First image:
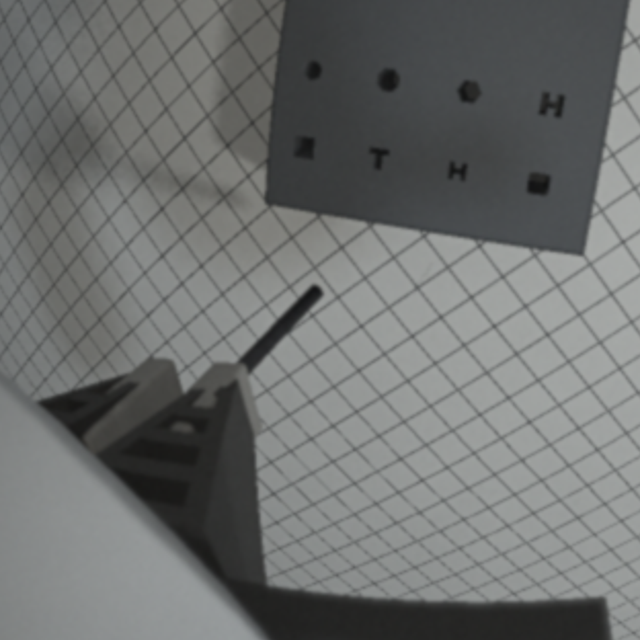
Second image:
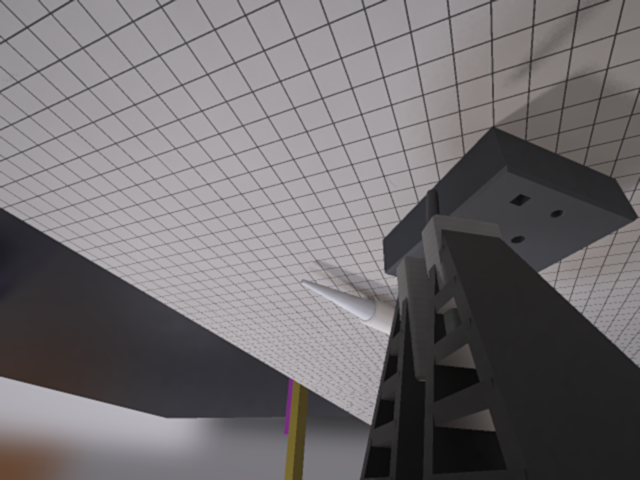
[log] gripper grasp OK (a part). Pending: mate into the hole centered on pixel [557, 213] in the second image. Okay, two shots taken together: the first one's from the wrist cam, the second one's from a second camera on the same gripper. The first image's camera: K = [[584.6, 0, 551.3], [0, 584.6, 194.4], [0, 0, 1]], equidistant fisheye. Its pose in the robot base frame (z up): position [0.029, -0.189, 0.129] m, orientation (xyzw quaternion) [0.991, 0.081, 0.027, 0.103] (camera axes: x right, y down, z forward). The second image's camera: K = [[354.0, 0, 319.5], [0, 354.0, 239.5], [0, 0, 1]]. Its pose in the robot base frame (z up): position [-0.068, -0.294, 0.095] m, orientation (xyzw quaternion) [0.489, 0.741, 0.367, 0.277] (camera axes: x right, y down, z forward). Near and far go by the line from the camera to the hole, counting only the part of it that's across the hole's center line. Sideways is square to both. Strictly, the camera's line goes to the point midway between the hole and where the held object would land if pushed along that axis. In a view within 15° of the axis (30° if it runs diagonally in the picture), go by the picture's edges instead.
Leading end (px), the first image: (318, 289)
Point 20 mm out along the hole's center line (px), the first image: (269, 71)
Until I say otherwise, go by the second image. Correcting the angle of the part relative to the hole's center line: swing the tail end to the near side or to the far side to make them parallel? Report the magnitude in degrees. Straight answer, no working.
Far side, 23.6°
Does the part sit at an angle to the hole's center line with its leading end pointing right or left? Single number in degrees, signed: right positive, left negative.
-1.4
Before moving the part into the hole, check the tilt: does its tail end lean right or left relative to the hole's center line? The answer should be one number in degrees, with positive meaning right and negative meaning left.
1.4
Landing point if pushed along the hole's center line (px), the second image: (430, 186)
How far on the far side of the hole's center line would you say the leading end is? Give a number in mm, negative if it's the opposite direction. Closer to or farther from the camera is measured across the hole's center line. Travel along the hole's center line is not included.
-31.3
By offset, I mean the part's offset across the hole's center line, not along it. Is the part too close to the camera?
Yes.
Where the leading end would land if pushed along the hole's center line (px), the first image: (322, 284)
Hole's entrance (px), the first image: (312, 70)
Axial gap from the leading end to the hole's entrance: 3.1 mm
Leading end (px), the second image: (432, 193)
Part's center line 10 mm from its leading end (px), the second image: (432, 209)
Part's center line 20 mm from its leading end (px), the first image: (259, 350)
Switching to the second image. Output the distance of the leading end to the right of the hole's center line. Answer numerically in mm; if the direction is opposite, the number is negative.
-31.0
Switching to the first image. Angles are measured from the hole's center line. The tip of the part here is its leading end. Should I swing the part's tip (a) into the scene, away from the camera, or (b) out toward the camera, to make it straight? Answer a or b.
a
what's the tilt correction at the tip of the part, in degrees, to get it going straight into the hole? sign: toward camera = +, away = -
-22.9°
